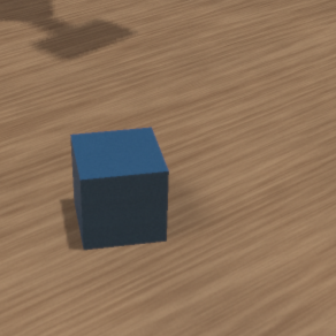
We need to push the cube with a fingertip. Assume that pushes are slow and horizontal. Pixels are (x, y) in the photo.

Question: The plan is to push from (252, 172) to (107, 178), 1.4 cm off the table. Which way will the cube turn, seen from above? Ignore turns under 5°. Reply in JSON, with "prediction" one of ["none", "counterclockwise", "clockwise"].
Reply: {"prediction": "counterclockwise"}
